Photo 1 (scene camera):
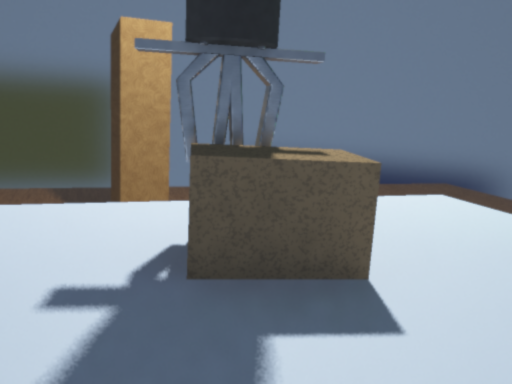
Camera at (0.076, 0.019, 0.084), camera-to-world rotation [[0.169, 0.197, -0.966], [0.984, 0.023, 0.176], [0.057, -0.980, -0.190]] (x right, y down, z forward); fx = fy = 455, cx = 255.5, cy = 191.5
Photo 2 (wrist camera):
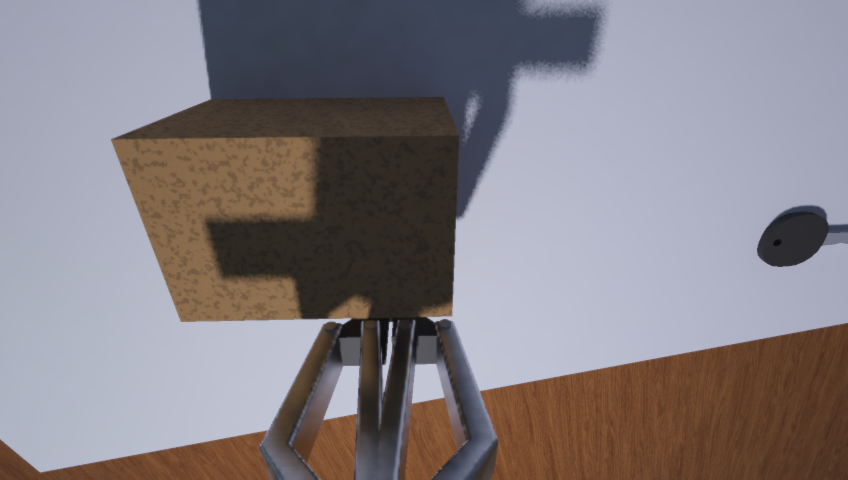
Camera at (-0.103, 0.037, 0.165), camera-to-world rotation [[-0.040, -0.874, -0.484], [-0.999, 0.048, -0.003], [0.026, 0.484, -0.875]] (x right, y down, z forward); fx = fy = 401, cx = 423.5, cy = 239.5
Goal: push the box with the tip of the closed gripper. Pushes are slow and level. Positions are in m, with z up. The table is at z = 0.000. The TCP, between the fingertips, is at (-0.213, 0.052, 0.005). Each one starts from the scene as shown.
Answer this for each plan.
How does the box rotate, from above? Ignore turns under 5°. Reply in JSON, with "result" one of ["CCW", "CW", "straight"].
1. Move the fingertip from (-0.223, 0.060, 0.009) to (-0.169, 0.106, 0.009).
{"result": "CW"}
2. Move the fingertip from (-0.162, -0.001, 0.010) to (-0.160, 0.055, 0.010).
{"result": "straight"}
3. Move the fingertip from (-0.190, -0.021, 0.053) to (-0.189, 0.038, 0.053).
{"result": "CW"}
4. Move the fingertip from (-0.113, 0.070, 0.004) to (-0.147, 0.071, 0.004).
{"result": "straight"}
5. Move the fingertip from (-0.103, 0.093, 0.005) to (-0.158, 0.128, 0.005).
{"result": "CCW"}
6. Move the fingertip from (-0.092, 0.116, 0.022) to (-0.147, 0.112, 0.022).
{"result": "CCW"}
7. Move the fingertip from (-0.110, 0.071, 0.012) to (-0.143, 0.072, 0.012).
{"result": "straight"}
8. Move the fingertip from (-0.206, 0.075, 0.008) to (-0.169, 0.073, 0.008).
{"result": "straight"}
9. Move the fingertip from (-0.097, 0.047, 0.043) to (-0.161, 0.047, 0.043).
{"result": "CW"}
